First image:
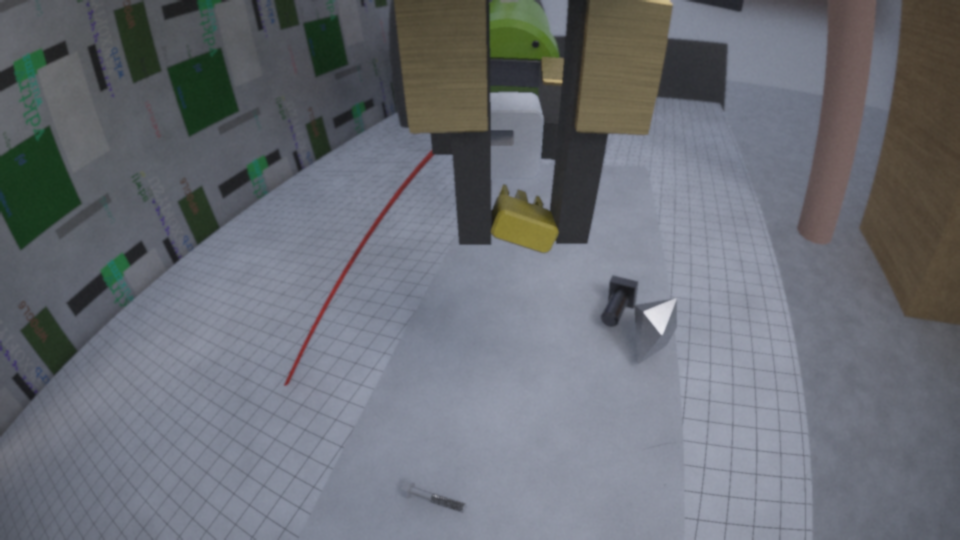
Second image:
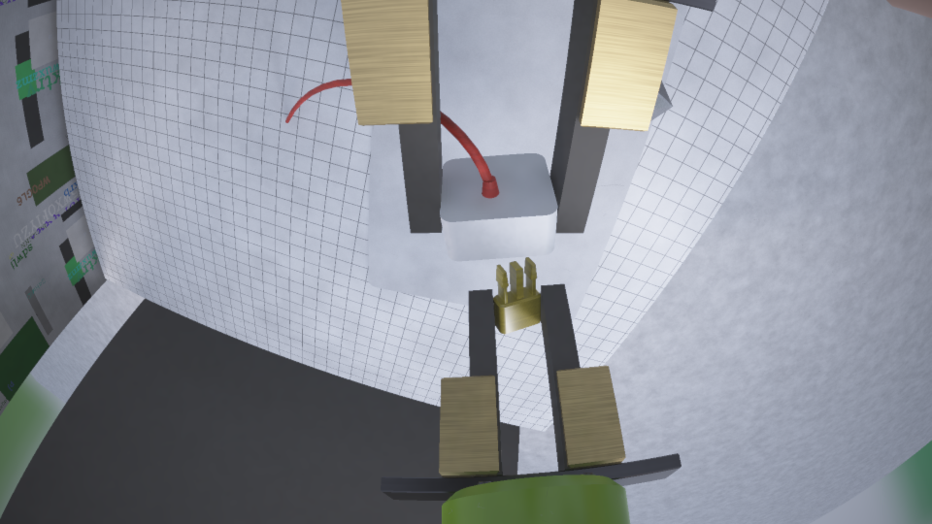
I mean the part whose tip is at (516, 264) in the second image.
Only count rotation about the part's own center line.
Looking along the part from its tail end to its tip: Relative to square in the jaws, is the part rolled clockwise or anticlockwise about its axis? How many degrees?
clockwise, 20°

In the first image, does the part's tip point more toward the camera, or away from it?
away

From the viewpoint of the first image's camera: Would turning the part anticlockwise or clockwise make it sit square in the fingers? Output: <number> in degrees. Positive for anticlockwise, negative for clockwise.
20
